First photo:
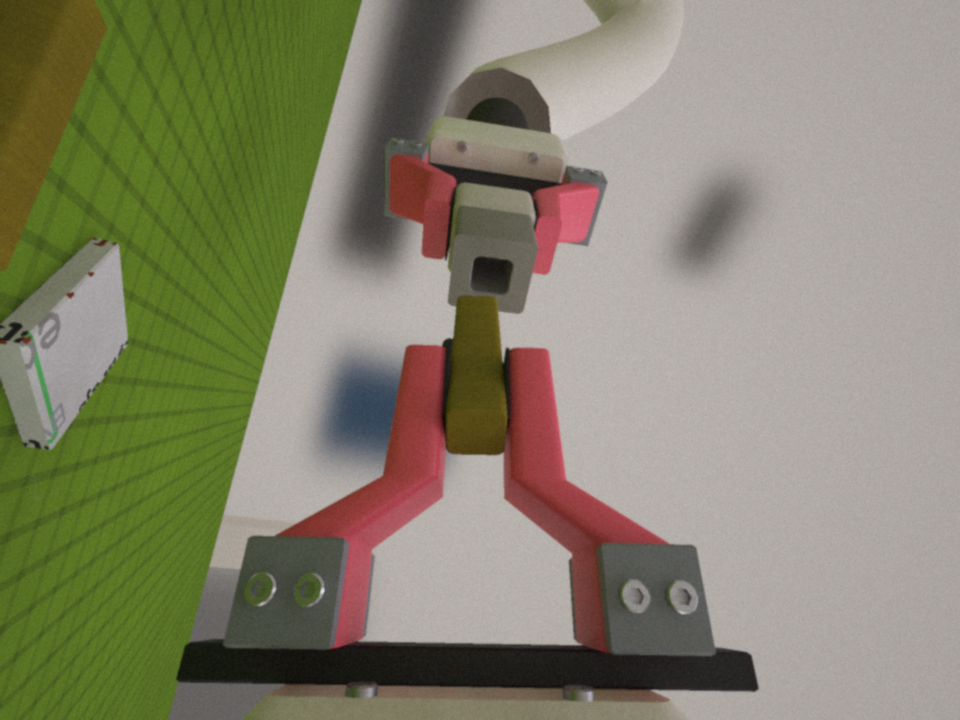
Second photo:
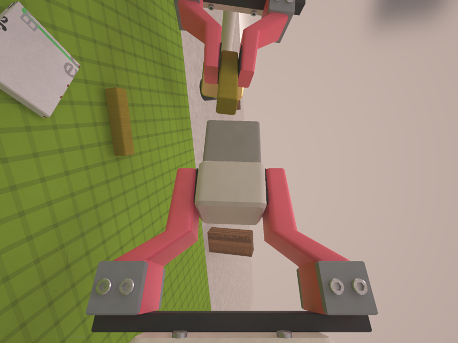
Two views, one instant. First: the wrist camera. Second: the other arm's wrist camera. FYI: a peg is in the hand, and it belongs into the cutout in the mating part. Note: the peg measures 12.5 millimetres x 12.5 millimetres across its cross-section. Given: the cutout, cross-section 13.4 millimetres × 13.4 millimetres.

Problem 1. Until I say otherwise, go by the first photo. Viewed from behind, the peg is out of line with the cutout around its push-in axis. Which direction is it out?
Counterclockwise

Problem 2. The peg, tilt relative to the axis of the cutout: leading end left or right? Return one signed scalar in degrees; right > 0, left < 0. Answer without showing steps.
-1

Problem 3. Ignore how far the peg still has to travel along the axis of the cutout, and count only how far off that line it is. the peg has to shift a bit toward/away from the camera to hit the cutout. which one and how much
toward, 1.3 mm

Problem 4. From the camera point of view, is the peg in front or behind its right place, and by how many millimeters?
Behind, 1.3 mm

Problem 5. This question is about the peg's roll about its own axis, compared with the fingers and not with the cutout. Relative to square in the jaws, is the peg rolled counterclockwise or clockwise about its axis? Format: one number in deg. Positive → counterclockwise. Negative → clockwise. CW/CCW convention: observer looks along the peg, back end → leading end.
0

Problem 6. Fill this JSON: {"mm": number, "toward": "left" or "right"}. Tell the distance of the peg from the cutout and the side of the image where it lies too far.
{"mm": 4.7, "toward": "left"}

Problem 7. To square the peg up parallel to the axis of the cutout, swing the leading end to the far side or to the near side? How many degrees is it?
near side, 7°

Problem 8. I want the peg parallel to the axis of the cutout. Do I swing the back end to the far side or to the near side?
far side

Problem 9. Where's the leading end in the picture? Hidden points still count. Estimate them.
[476, 313]

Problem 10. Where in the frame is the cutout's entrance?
[490, 276]

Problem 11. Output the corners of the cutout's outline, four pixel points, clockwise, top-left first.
[474, 256], [513, 261], [506, 295], [469, 290]

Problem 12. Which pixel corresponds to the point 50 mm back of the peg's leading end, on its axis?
[476, 416]

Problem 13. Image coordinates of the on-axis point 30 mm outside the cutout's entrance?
[492, 326]

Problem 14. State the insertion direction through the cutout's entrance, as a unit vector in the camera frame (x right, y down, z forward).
[0.01, -0.63, 0.78]

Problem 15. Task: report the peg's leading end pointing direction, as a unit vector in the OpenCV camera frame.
[0.00, -0.53, 0.85]

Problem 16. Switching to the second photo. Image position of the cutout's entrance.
[232, 137]

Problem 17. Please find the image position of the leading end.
[226, 106]

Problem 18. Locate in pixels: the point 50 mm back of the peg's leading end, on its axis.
[228, 63]

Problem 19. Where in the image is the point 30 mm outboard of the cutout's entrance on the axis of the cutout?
[234, 99]

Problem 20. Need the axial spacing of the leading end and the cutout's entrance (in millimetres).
21.4 mm

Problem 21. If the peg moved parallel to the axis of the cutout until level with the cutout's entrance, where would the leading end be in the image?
[225, 134]

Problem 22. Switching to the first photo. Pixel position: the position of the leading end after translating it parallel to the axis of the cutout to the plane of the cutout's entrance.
[477, 279]
